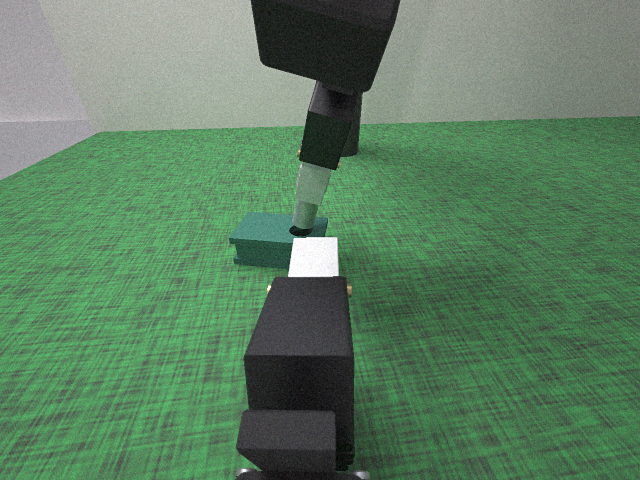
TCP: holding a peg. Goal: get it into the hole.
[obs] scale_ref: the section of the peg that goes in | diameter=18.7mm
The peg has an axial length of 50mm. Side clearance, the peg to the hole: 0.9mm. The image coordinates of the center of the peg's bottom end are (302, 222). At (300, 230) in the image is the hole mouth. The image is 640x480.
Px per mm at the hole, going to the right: 1.1

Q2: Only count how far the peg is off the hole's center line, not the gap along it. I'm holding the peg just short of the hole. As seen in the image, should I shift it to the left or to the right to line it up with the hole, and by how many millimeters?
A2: To the left, 2 mm

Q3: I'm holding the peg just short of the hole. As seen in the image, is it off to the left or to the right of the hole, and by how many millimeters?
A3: To the right, 2 mm
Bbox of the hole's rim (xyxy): [289, 224, 312, 236]
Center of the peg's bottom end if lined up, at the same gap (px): (300, 222)
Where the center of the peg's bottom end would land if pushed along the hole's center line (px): (303, 230)

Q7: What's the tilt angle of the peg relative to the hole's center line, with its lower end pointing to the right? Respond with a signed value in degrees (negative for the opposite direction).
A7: -13

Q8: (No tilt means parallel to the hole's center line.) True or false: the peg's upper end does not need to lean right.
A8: true
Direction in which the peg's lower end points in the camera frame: [-0.23, 0.80, 0.56]
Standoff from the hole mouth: 7 mm

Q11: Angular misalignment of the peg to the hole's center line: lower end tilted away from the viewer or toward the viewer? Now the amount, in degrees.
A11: 2 deg away
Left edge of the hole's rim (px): (289, 230)
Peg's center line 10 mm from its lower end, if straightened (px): (302, 212)
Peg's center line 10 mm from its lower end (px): (305, 213)
